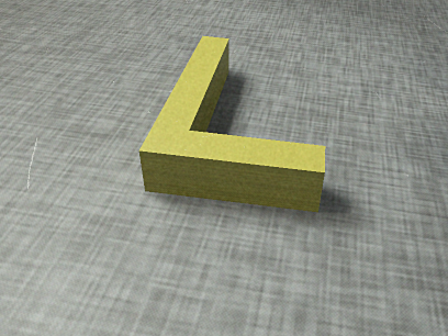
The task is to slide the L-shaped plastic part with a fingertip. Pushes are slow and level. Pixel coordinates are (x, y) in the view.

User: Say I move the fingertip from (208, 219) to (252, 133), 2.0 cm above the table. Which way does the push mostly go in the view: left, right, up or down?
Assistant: up

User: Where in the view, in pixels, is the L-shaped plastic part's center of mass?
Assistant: (212, 124)

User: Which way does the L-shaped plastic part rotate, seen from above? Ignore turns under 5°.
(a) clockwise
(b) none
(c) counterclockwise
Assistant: c
